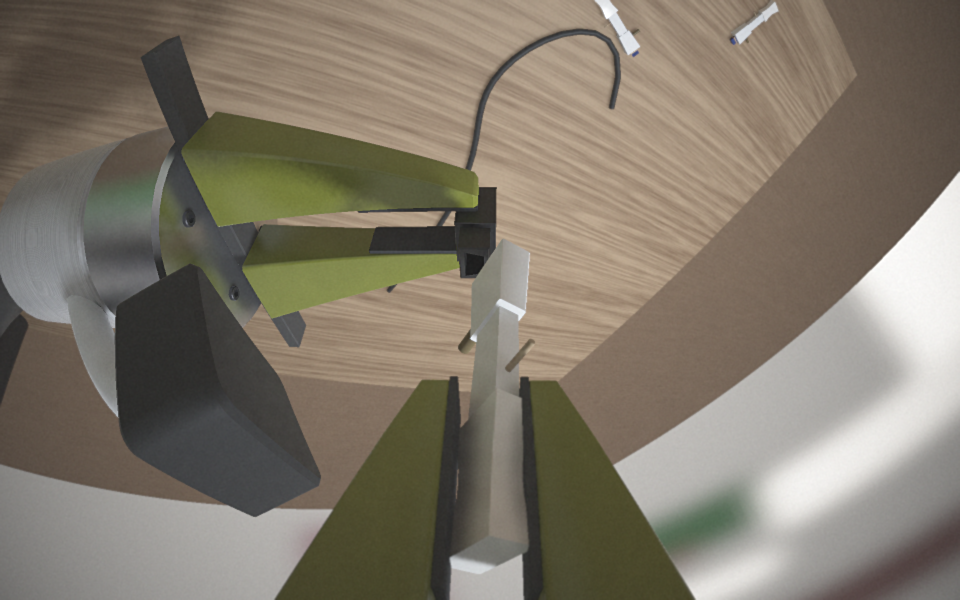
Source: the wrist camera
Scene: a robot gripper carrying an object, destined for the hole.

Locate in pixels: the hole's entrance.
(474, 264)
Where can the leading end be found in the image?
(500, 254)
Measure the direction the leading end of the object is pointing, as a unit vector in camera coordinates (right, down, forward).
[0.06, -0.58, 0.81]
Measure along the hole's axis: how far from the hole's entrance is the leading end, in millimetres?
1 mm
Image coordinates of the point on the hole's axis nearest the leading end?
(474, 268)
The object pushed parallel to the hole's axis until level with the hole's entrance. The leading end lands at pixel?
(500, 251)
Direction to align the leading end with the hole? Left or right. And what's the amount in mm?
7 mm left
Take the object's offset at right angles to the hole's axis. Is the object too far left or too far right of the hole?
right
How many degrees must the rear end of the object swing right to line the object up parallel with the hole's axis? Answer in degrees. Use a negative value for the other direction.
2
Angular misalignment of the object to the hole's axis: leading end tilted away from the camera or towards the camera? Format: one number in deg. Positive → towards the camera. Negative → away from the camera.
-16
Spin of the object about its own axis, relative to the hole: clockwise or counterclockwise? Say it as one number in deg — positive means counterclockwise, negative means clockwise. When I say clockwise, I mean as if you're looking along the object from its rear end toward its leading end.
-29
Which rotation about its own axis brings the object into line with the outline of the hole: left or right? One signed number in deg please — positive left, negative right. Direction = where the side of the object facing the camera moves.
29
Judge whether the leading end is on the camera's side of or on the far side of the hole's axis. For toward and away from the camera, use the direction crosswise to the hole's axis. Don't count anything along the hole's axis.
Camera's side
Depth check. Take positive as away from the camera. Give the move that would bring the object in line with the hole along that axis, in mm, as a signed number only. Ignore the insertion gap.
+5
